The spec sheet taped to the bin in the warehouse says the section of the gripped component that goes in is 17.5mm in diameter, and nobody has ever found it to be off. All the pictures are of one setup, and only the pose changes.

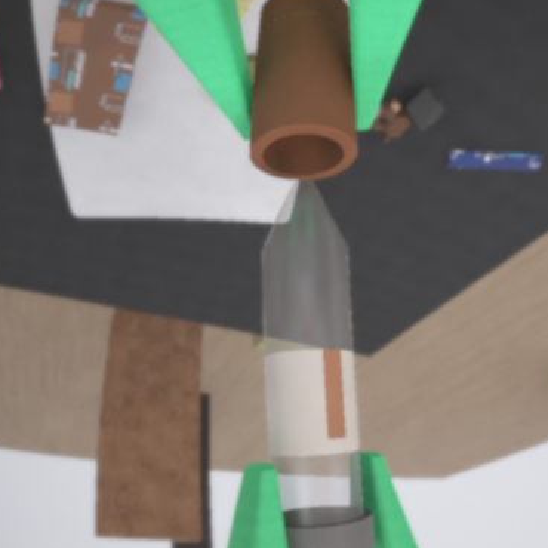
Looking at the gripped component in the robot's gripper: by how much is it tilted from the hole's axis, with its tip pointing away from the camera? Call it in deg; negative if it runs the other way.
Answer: 0.0
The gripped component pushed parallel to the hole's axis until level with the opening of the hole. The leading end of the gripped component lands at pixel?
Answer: [303, 156]

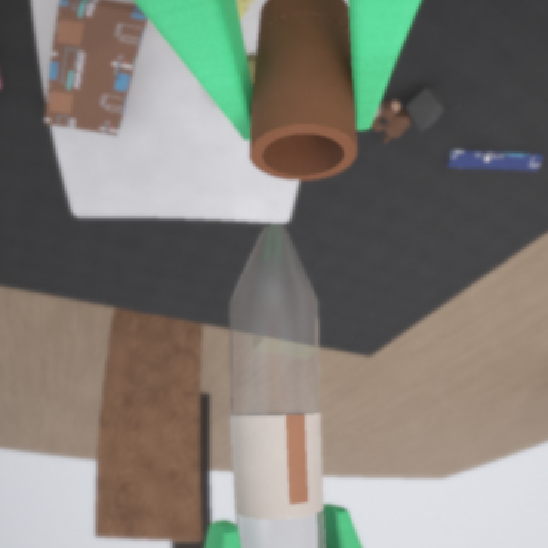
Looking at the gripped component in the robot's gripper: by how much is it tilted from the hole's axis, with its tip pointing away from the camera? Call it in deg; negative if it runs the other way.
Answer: -2.5
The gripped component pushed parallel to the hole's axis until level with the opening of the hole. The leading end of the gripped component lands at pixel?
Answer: [275, 153]

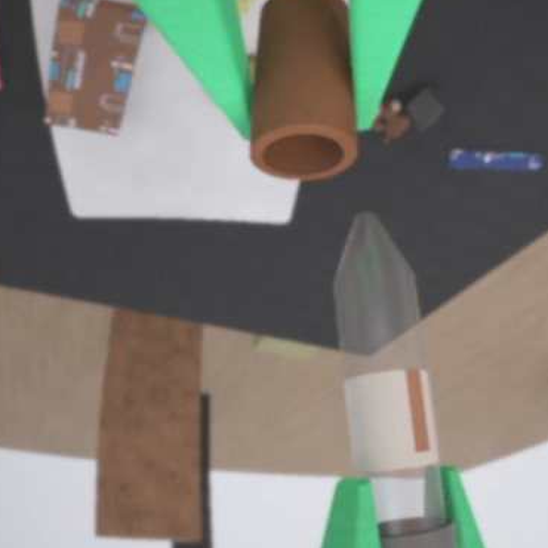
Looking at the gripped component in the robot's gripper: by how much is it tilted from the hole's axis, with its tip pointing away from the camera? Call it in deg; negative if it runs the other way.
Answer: +3.5
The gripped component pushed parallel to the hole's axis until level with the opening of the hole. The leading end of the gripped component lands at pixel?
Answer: [363, 172]

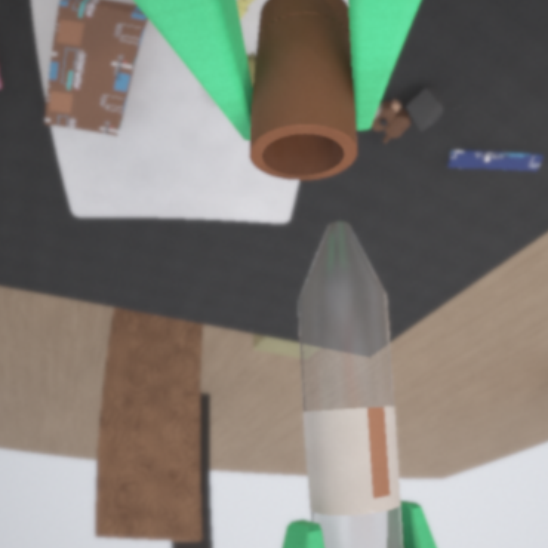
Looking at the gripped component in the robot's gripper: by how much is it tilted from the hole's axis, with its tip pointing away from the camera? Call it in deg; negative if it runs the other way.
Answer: 0.0
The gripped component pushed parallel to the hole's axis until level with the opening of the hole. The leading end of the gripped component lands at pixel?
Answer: [335, 151]

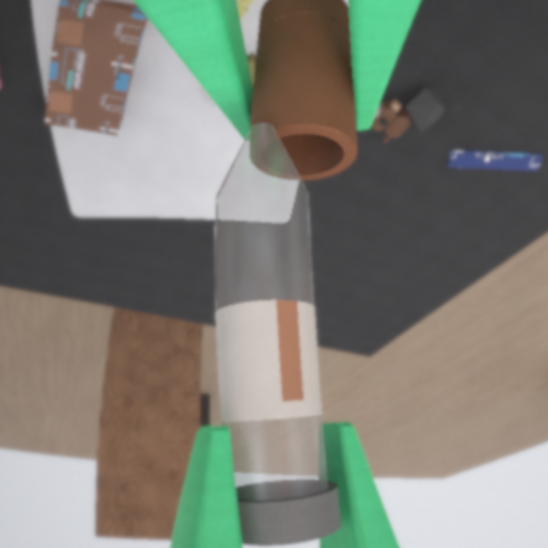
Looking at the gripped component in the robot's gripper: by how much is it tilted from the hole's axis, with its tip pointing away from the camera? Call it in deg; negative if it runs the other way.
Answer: -2.0
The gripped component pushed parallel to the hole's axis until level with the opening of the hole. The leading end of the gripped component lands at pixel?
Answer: [262, 127]

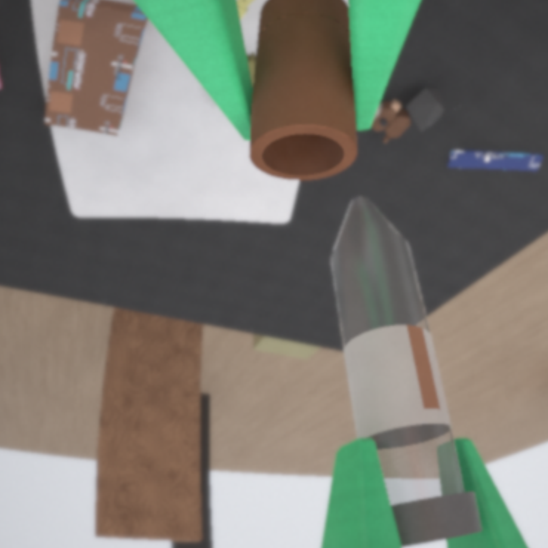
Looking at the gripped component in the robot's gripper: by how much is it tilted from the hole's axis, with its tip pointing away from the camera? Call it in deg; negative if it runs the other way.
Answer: +15.6
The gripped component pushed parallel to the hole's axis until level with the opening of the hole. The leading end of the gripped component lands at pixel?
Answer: [358, 175]

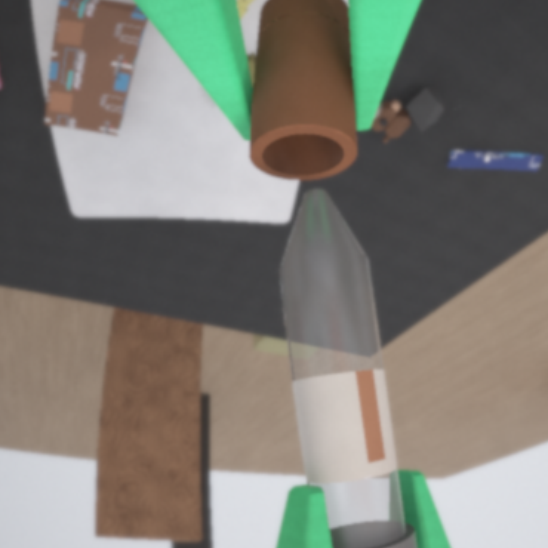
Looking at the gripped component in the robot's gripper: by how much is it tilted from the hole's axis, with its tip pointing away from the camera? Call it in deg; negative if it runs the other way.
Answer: -2.0
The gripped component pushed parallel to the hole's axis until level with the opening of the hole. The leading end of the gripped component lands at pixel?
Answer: [314, 146]
